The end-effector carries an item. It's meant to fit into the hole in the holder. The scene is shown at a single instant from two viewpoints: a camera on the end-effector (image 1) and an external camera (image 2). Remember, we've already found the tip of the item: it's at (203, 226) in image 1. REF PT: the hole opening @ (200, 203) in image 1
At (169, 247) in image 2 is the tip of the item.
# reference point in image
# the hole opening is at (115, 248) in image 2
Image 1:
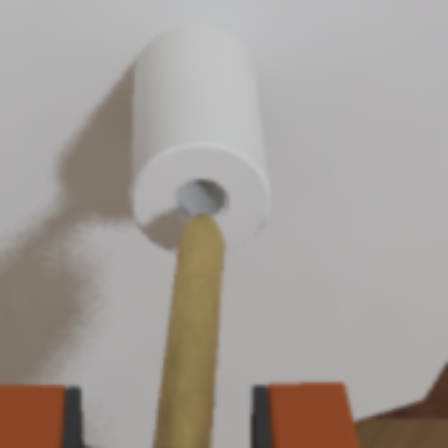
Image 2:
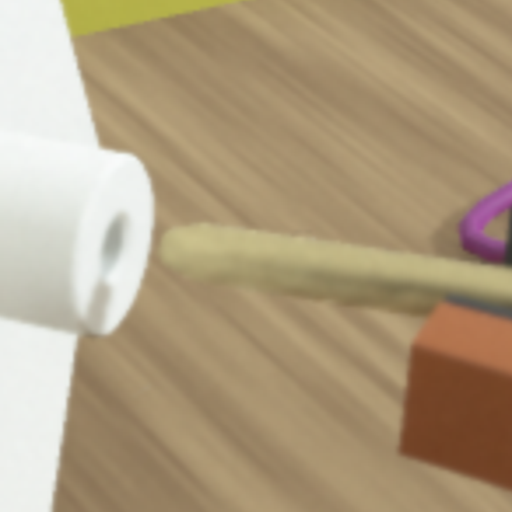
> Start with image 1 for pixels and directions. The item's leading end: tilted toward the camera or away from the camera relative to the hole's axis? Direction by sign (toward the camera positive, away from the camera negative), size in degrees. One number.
-7
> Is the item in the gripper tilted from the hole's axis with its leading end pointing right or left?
right
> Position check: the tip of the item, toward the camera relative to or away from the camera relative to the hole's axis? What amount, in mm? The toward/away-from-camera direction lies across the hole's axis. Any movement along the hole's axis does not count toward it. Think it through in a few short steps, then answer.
Image 1: leading end at (203, 226), hole at (200, 203)
Image 2: leading end at (169, 247), hole at (115, 248)
Let g be the gap along the axis, d the offset away from image 1's camera, and s the offset to the right in image 1
s ≈ 0.2 mm
In image 1 it looks 2.5 mm out along the axis: 0.65 g + 0.76 d = 2.5
In image 2 it looks 4.6 mm out along the axis: 0.93 g + 0.21 d + 0.3 s = 4.6
Solving: g = 5.1 mm, d = -1.1 mm
So: toward, 1.1 mm
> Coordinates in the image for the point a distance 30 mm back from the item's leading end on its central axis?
(183, 428)
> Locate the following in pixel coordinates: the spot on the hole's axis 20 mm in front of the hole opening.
(207, 336)
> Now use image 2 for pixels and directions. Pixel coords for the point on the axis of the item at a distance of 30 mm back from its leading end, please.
(481, 295)
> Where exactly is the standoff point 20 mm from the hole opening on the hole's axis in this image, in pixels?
(325, 291)
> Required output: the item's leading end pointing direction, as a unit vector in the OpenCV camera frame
[-0.82, -0.16, 0.55]
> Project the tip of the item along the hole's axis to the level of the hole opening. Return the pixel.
(116, 236)
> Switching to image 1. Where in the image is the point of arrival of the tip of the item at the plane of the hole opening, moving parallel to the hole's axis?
(201, 195)
